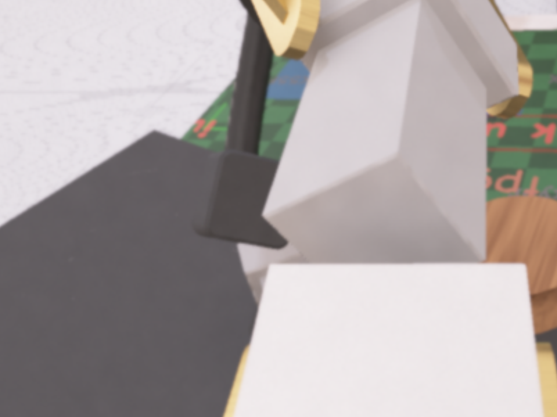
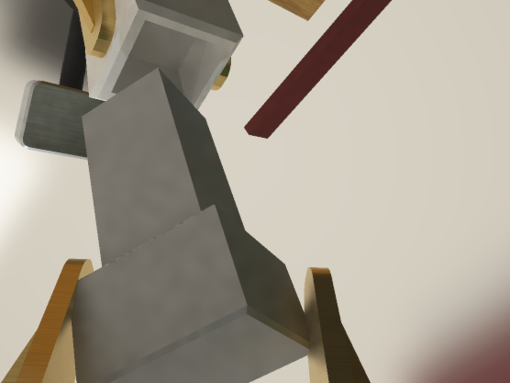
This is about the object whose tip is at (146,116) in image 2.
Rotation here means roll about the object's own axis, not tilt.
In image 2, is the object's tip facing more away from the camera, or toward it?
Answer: Away

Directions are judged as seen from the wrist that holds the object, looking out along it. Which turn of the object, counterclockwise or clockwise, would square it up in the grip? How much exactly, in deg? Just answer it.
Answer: Clockwise, 30°

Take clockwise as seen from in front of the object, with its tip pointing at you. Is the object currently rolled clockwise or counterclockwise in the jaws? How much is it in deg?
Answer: Clockwise, 30°

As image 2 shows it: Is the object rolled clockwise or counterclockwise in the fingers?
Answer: Counterclockwise
